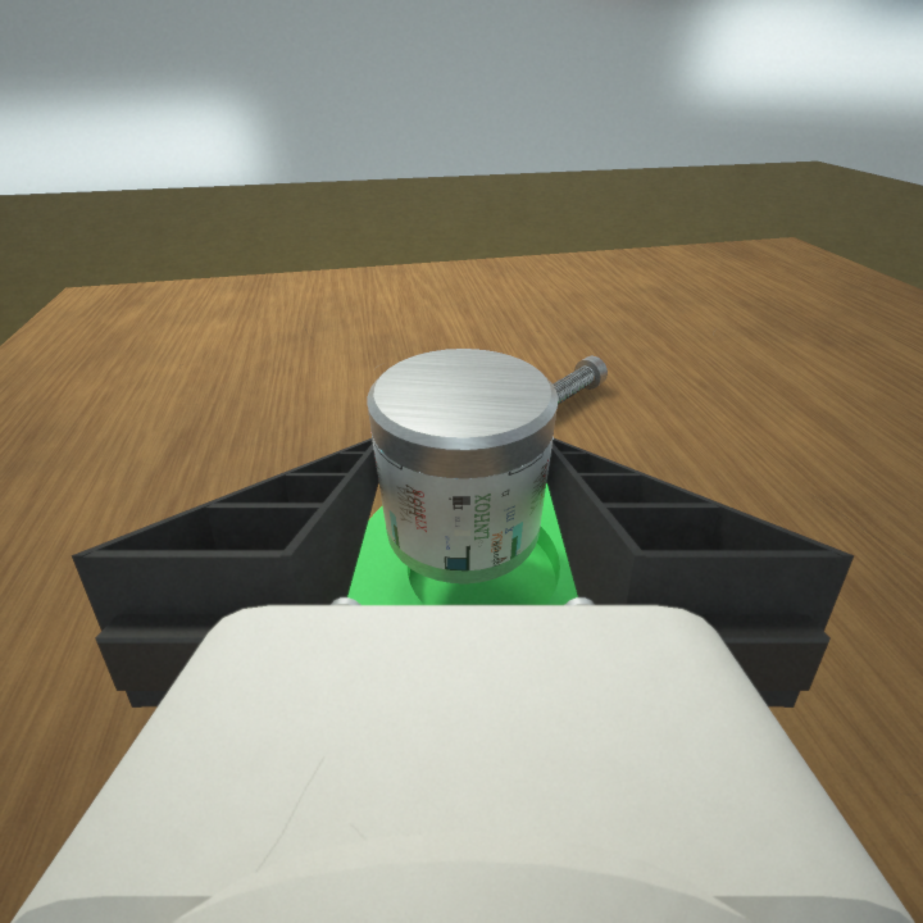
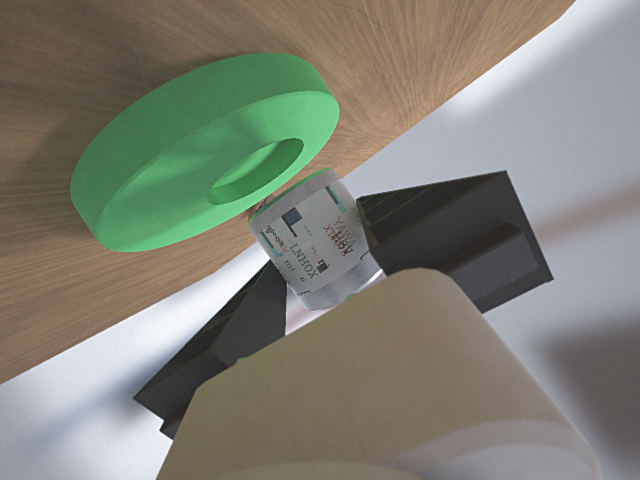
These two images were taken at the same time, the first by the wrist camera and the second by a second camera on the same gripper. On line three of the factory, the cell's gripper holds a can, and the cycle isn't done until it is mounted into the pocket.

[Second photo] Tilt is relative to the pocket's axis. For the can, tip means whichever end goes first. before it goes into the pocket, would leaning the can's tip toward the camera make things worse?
yes
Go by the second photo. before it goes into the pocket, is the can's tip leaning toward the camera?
yes
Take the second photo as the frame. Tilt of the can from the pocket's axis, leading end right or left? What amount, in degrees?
1.0 degrees left
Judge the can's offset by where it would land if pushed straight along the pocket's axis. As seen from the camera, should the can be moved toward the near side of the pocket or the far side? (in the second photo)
far
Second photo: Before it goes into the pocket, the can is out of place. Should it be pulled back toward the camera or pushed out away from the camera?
Pushed out
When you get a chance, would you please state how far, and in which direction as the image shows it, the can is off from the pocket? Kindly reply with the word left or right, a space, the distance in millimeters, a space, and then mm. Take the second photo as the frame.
right 7.2 mm
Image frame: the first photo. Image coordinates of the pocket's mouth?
(483, 558)
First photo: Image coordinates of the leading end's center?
(463, 525)
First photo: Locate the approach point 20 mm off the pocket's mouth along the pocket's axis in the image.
(484, 522)
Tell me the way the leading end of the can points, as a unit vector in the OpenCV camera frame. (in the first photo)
[0.00, 0.78, 0.62]
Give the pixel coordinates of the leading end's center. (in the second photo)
(289, 195)
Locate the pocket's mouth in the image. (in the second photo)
(257, 174)
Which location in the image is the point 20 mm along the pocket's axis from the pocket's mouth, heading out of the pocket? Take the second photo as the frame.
(279, 206)
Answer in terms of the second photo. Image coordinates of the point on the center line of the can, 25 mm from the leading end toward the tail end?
(317, 236)
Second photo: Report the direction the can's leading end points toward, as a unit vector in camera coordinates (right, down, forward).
[-0.56, -0.82, -0.08]
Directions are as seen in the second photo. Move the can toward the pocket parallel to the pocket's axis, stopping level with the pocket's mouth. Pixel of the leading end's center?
(269, 165)
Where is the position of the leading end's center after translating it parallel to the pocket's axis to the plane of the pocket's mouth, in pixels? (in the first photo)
(463, 557)
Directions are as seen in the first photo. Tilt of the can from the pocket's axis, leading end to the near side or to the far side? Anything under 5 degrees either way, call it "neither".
neither
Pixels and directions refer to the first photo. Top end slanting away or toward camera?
away
